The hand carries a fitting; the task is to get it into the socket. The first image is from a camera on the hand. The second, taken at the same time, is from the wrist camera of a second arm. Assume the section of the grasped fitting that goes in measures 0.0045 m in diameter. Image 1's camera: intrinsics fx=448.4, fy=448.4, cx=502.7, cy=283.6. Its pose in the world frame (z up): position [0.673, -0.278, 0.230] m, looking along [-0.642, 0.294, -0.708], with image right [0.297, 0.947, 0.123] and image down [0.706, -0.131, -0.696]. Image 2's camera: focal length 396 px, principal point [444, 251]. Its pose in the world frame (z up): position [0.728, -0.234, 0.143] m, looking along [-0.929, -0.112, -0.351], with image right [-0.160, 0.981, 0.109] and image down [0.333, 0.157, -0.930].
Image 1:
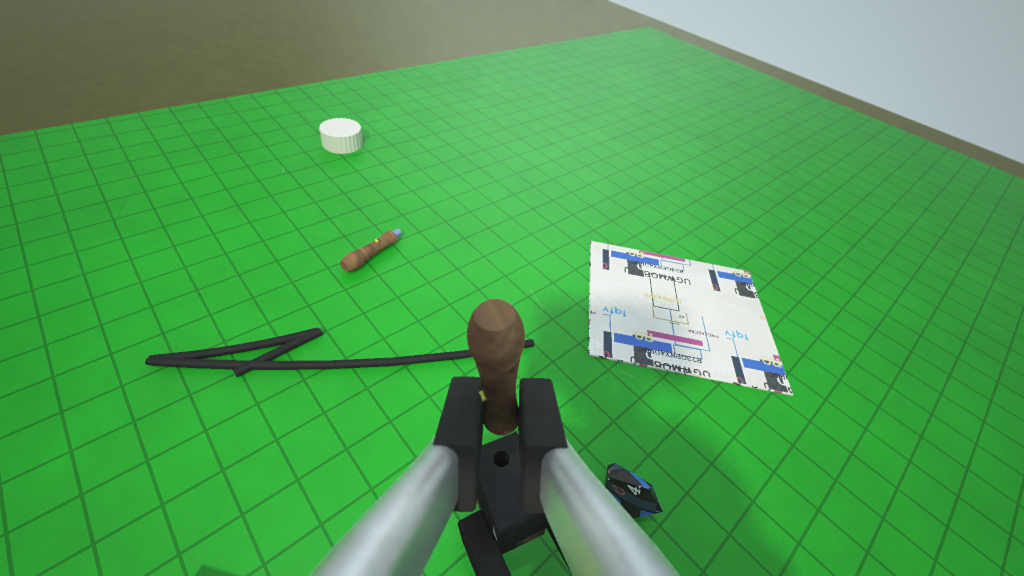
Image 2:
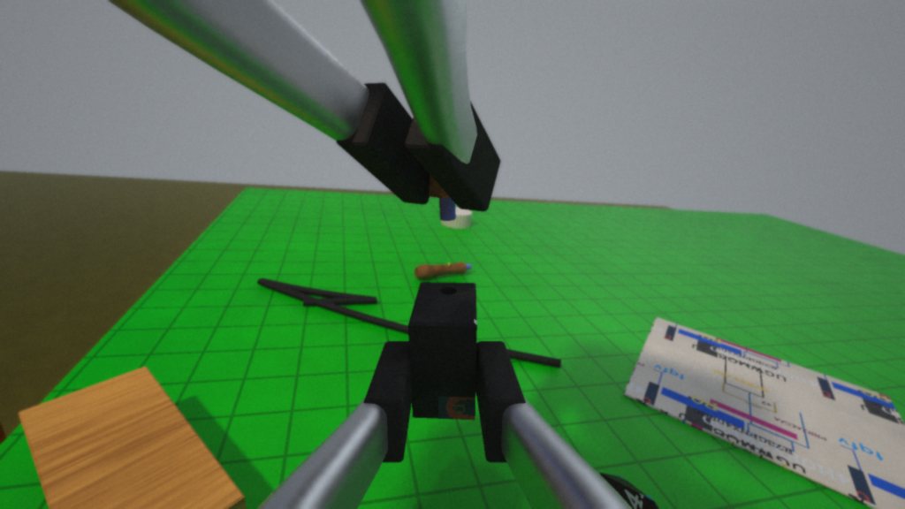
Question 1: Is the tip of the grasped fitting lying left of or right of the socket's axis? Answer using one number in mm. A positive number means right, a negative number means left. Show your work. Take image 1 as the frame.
Tip at [502, 428], socket at [501, 458]
Gap along the axis ≈ 22.6 mm
Pushed straight in, it lands at [501, 458]
Its miss has a component of 0.0 px right
Scale that way ≈ 3.13 px/mm
Offset = 0.0 / 3.13 = 0.0 mm
Answer: 0.0
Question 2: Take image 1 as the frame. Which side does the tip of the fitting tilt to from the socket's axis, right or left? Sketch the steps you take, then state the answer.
Tip at [502, 428]
50 mm back along its center line: [494, 319]
If it were straight, that would be at [505, 321]
The difference has a component of 10.3 px left
At about 5.02 px/mm, that's 10.3 / 5.02 = 2.1 mm
Its rear end leans asin(2.1 / 50) = 2° that way, so its tip points right
Answer: right
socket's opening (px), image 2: [448, 290]
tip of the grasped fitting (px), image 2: [447, 219]
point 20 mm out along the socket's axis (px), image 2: [447, 227]
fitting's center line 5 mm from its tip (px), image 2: [447, 201]
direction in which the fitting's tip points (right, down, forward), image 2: [0.04, 0.95, 0.32]
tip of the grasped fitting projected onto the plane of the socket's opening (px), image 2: [448, 290]
